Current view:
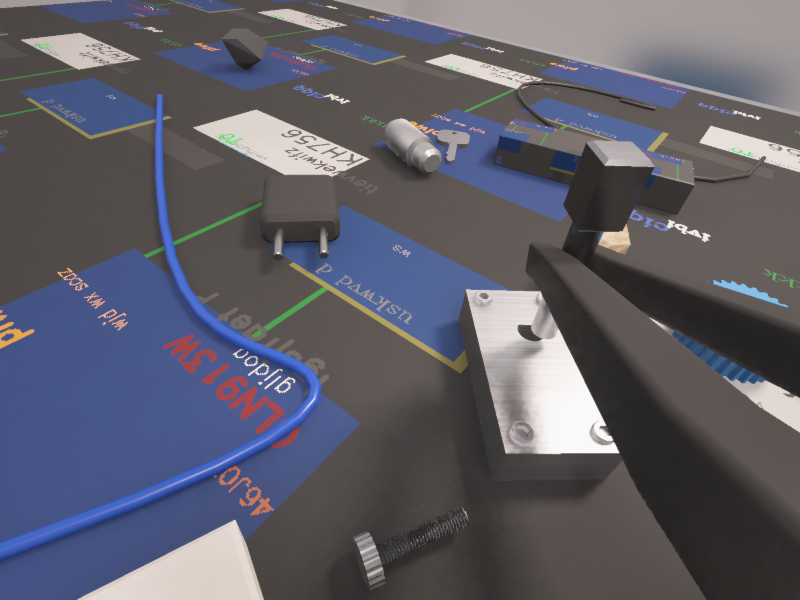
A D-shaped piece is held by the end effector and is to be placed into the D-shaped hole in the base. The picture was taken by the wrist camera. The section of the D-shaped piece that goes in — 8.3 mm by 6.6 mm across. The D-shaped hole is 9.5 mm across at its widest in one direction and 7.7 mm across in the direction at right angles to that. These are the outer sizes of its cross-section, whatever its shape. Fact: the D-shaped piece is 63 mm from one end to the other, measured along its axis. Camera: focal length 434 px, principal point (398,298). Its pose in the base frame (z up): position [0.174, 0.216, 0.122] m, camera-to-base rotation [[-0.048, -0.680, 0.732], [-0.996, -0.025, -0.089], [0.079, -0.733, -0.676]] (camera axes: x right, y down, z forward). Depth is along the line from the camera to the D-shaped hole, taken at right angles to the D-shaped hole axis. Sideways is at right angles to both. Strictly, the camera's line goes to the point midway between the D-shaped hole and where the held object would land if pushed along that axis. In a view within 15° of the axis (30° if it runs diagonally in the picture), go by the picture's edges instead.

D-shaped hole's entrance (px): (531,331)
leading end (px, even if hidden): (543,330)
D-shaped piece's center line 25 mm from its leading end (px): (567,273)
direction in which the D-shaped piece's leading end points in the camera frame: [-0.05, 0.72, 0.69]
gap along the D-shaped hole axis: 5 mm
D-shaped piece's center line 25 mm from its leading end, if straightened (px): (569,272)
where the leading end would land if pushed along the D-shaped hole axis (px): (539,340)
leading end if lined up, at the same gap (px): (535,321)
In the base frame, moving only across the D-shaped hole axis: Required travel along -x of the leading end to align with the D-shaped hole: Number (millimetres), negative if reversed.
-4
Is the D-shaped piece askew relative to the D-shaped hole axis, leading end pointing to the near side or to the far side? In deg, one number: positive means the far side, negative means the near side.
2
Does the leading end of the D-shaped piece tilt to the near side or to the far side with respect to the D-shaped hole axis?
far side
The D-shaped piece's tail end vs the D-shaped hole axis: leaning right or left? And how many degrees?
1° left
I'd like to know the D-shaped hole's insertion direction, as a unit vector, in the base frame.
[0.00, 0.00, -1.00]
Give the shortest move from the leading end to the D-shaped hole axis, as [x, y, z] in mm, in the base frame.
[4.1, 1.7, 0.0]
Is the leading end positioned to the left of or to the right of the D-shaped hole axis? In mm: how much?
4 mm right
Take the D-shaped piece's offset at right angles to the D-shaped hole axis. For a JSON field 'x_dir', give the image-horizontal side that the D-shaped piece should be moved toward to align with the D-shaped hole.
left
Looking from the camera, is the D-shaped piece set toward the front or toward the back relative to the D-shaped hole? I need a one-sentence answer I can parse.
It is set toward the front.
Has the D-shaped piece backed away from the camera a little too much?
No
